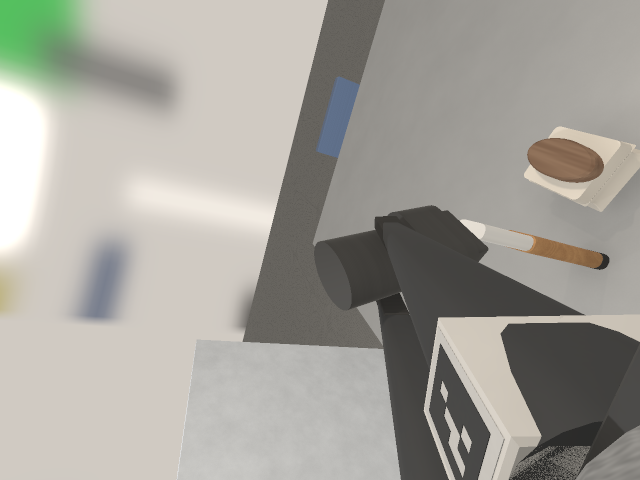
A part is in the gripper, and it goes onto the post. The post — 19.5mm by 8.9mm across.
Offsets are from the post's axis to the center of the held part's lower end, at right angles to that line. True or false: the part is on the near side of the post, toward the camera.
True
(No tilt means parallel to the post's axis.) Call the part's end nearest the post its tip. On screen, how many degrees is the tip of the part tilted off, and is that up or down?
19°, up
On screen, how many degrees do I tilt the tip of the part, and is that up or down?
19°, down
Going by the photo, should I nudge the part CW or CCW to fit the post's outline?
Nudge it 30° CCW.
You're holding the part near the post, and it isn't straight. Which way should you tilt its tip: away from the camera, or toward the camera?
toward
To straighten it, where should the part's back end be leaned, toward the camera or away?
It should be leaned away from the camera.
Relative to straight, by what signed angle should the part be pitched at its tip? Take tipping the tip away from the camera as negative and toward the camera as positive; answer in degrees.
+9°
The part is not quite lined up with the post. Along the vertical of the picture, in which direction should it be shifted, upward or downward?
Upward
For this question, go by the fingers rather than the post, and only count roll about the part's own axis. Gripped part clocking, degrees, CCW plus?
-25°
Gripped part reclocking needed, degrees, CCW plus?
+25°
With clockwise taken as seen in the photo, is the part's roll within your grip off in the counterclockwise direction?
No
